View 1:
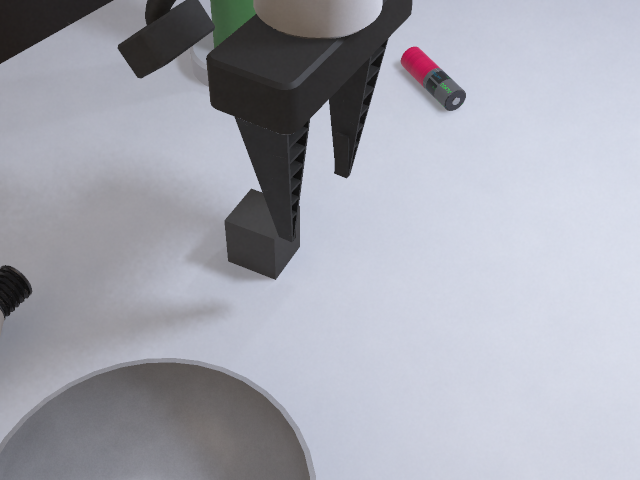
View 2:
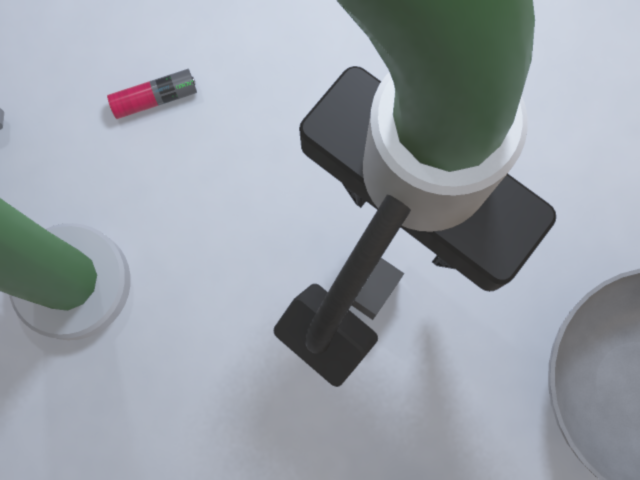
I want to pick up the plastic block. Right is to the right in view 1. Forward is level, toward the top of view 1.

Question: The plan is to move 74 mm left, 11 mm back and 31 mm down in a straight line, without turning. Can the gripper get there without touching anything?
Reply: No.
